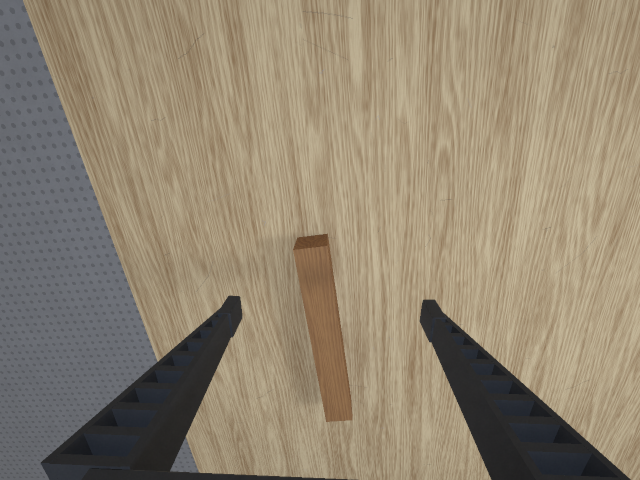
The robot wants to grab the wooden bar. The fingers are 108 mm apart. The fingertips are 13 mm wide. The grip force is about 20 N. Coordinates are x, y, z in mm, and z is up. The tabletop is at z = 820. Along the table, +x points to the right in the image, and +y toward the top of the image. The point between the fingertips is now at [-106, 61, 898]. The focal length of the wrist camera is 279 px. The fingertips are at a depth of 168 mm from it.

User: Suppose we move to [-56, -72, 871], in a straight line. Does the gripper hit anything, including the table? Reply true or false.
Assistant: false
